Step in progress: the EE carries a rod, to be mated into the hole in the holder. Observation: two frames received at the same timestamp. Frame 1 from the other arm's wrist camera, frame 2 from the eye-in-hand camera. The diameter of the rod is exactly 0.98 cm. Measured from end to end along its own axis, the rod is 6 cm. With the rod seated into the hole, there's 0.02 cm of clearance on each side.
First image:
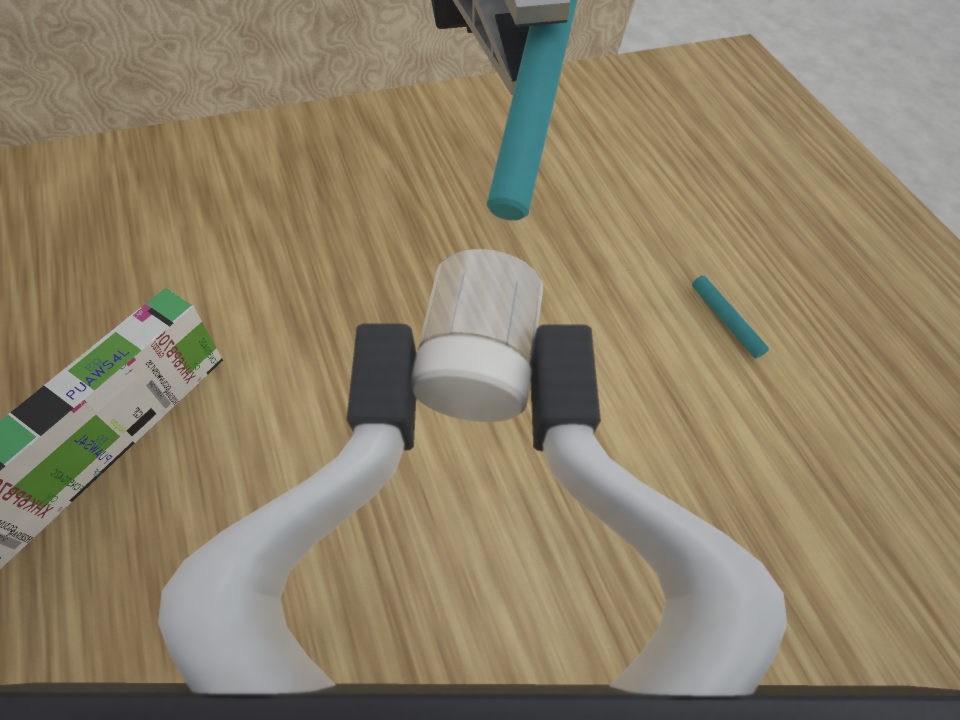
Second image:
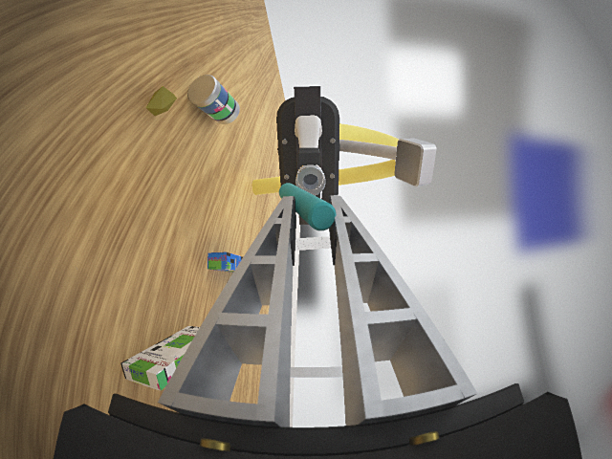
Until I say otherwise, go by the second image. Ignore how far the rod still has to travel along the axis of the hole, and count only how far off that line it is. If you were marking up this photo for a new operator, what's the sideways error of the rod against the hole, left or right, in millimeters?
Left, 13 mm
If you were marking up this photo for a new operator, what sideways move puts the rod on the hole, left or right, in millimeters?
Right, 13 mm
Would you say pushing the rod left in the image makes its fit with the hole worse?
Yes
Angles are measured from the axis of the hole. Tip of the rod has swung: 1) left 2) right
1
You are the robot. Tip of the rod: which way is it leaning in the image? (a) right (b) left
b
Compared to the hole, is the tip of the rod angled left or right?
Left.
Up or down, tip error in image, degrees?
Down 4°
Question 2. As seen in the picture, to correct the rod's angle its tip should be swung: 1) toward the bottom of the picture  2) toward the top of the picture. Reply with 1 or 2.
2
